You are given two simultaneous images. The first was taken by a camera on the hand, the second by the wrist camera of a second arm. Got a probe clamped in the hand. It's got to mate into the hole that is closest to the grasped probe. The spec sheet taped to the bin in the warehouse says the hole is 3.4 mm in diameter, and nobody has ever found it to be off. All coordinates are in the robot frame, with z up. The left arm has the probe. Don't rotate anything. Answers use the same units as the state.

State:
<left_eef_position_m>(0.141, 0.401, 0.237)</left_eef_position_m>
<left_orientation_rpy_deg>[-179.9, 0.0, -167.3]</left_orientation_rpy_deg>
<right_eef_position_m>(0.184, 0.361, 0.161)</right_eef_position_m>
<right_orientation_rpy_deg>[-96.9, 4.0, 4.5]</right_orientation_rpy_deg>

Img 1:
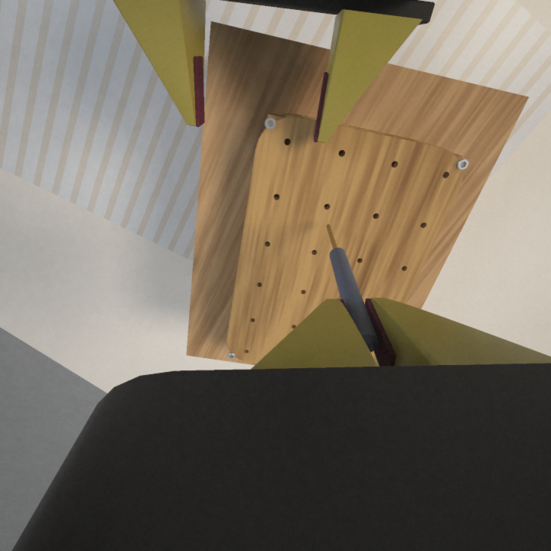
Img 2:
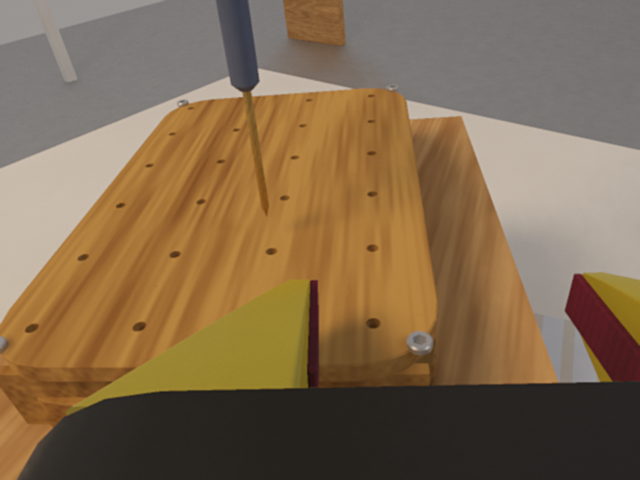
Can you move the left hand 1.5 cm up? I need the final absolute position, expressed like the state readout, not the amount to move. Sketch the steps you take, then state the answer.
Now at (0.141, 0.401, 0.237)
Move by (0.000, 0.000, 0.015)
x: 0.141 + 0.000 = 0.141
y: 0.401 + 0.000 = 0.401
z: 0.237 + 0.015 = 0.252
Answer: (0.141, 0.401, 0.252)
